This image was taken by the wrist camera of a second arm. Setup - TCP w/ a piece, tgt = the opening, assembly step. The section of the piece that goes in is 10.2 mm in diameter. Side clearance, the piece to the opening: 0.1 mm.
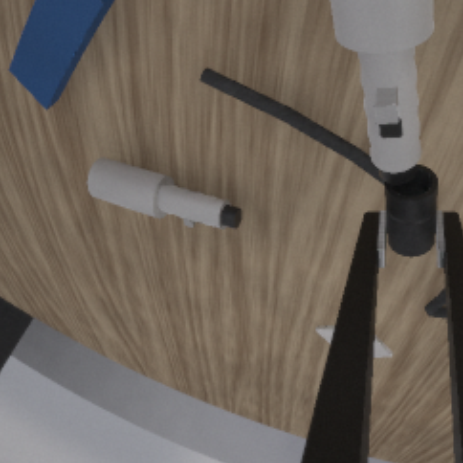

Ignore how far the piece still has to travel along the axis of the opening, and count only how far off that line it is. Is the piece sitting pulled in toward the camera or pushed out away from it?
Pushed out away from the camera, 3 mm.
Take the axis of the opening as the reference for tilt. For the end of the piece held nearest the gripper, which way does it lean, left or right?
left
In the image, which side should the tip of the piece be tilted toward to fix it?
Left
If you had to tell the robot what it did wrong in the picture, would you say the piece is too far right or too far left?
I'd say it's too far left.
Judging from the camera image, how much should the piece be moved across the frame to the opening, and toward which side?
4 mm toward the right
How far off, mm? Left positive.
4 mm
